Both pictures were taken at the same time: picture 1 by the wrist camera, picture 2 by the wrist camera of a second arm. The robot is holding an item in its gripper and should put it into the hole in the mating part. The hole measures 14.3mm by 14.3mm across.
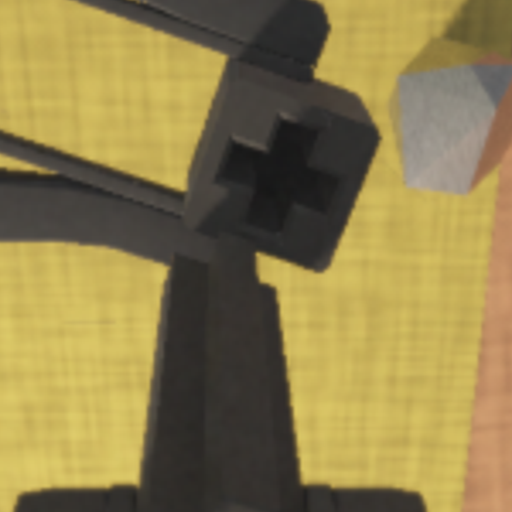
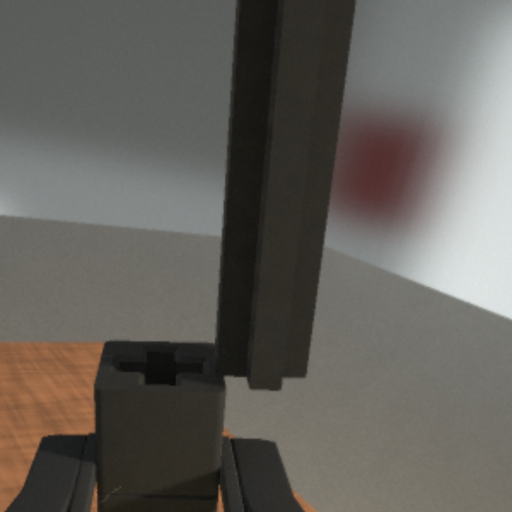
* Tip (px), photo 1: (219, 285)
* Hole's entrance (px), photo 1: (281, 179)
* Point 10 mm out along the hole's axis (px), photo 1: (284, 200)
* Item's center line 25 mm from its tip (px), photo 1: (220, 359)
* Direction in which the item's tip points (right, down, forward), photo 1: [-0.02, -0.40, 0.92]
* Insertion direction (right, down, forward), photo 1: [-0.01, -0.40, 0.92]
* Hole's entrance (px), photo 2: (160, 364)
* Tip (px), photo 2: (258, 371)
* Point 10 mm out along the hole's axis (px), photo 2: (161, 305)
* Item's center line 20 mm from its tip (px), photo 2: (270, 247)
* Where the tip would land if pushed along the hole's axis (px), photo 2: (258, 372)
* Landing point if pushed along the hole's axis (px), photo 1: (219, 284)

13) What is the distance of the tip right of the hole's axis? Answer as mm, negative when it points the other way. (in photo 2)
16

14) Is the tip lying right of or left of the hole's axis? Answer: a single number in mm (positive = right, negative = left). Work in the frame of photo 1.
-9

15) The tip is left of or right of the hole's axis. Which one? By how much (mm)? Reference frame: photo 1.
9 mm left

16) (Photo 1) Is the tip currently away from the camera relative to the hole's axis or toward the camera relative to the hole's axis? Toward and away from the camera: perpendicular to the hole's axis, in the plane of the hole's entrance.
Away

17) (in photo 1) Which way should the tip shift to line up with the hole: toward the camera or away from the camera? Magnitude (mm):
13 mm toward
